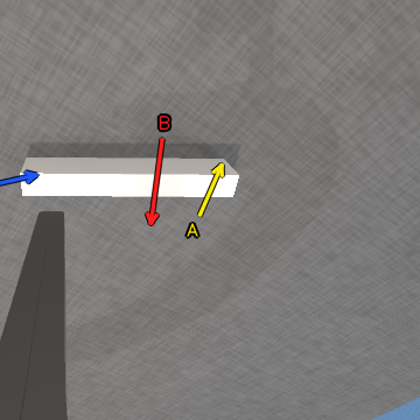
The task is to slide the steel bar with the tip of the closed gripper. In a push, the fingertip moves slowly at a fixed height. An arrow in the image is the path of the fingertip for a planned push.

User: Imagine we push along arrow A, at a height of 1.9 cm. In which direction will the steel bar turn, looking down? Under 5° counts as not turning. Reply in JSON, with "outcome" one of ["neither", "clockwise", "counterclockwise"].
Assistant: {"outcome": "counterclockwise"}
